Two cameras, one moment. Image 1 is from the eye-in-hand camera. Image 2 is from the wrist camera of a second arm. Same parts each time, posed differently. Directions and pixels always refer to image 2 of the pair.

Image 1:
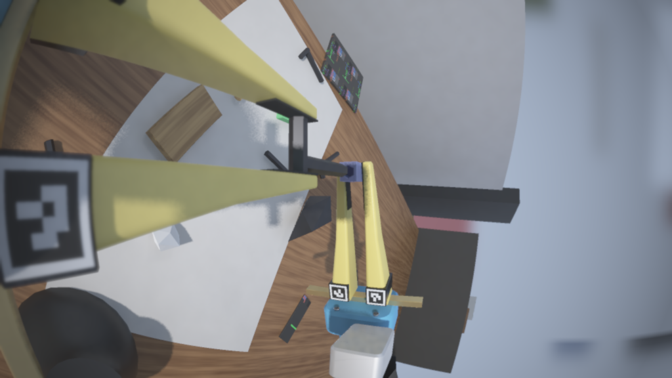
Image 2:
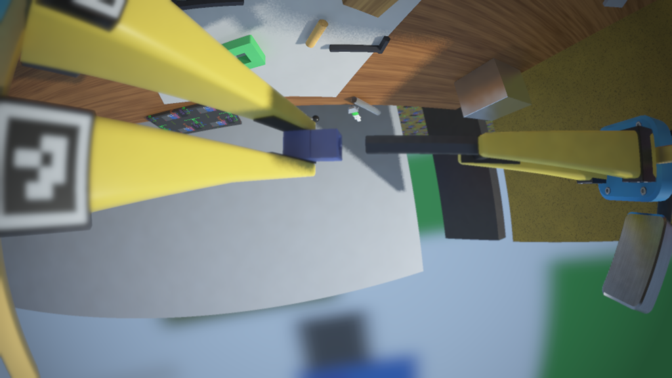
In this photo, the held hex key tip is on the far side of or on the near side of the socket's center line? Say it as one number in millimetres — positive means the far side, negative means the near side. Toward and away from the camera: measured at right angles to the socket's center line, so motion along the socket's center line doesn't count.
0.0
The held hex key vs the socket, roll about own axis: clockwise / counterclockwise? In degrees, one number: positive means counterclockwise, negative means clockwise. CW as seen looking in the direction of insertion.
0
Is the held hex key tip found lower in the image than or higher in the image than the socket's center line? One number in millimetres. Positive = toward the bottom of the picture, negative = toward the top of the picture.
0.0
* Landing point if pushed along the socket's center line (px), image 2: (340, 145)

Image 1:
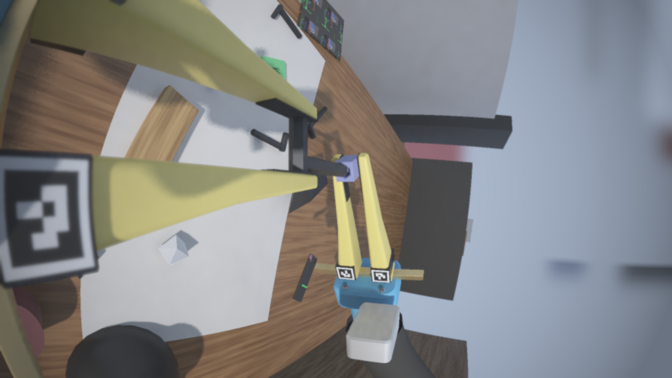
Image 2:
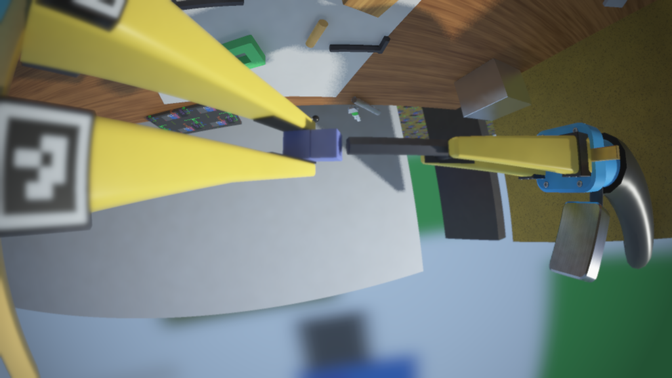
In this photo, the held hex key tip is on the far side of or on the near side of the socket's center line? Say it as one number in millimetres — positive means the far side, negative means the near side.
1.8
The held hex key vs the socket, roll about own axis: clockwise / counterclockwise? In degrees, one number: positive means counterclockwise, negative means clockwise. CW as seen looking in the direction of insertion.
0
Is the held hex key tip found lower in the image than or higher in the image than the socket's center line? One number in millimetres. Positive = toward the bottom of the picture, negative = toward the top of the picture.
0.2
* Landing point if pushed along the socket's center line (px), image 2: (340, 146)

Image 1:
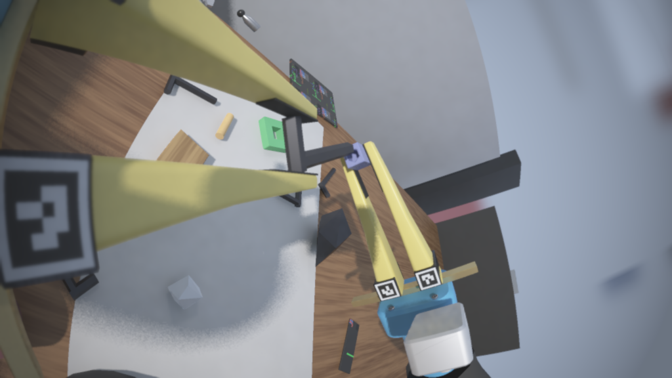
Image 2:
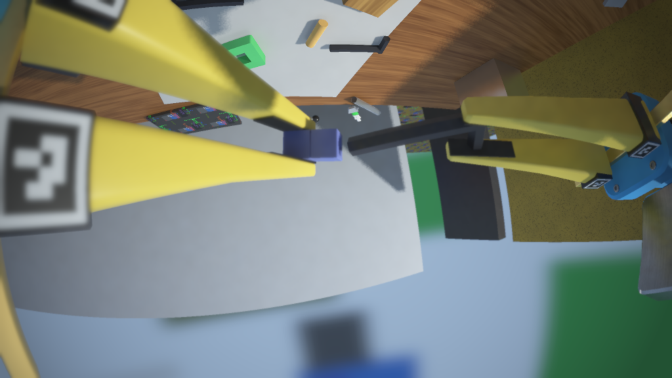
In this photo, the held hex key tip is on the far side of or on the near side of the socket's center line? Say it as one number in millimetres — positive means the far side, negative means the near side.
4.0
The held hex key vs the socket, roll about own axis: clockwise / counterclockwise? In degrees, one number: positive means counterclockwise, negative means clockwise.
-21
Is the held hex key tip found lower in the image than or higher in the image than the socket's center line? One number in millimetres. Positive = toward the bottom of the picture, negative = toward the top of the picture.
0.8
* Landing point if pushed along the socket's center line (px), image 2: (341, 147)
